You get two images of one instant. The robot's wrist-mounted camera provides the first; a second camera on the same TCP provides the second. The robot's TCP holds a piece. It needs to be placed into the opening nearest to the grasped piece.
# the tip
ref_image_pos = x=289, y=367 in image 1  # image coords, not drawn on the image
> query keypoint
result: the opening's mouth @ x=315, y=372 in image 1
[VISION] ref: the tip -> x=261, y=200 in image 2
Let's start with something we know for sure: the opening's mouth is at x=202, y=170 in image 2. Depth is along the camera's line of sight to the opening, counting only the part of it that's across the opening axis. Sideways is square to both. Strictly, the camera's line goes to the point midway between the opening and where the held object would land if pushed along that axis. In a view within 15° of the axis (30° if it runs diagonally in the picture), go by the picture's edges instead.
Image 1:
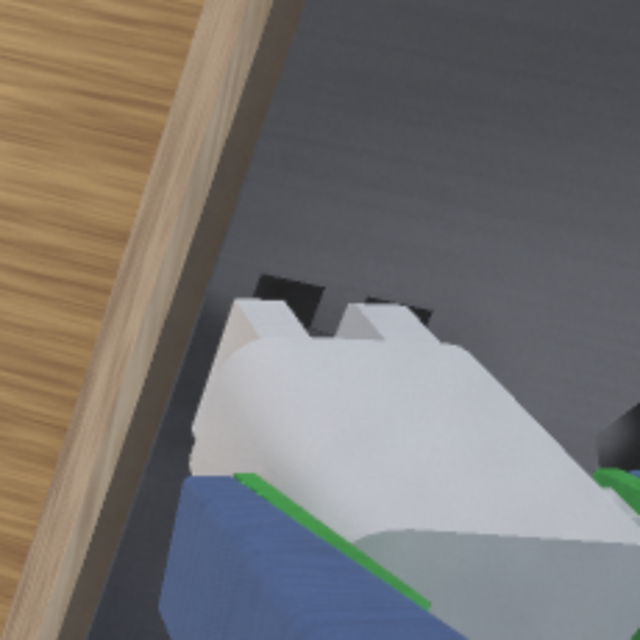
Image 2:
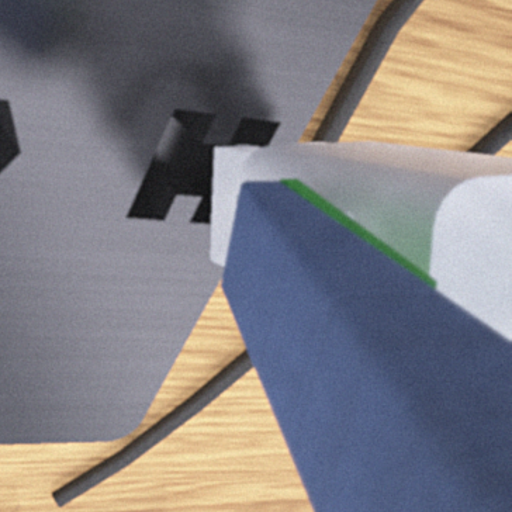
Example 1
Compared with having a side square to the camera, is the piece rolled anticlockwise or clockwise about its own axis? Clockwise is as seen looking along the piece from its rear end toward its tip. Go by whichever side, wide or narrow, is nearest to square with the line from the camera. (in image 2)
anticlockwise
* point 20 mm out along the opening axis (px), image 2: x=277, y=240
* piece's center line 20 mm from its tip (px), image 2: x=357, y=225
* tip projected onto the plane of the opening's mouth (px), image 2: x=232, y=174
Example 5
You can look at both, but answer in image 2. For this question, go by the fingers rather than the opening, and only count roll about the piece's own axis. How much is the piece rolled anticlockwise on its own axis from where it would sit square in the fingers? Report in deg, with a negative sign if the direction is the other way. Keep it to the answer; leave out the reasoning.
1
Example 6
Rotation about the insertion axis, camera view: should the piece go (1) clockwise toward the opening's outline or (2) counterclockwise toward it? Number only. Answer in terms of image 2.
1
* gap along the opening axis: 8.1 mm
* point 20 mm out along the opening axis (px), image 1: x=391, y=394
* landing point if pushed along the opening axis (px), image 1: x=265, y=359
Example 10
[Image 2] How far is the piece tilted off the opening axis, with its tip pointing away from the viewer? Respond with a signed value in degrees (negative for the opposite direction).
17
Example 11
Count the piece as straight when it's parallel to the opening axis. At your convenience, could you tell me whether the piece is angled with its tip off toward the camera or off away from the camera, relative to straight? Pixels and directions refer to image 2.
Away
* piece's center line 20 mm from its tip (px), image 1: x=352, y=463
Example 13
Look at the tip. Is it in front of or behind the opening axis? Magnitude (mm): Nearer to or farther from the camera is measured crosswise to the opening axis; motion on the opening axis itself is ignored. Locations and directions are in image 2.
5.7 mm behind
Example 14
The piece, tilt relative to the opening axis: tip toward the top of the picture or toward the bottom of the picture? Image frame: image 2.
down
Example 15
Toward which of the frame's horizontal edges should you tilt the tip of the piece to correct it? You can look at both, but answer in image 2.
Toward the top edge
